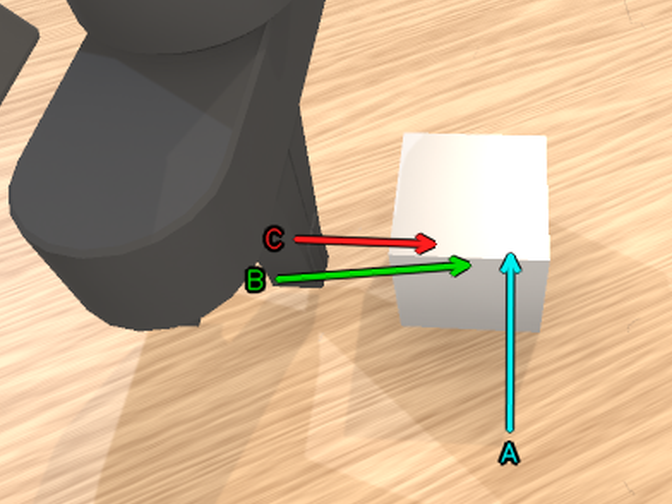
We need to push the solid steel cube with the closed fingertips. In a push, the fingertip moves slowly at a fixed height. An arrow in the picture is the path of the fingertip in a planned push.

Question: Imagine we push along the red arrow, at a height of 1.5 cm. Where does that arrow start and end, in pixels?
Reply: From [296, 239] to [432, 244]

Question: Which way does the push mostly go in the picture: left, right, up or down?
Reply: right

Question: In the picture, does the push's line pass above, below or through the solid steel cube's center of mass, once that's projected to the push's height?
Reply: Through it

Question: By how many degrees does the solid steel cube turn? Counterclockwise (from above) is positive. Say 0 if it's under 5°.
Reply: 0
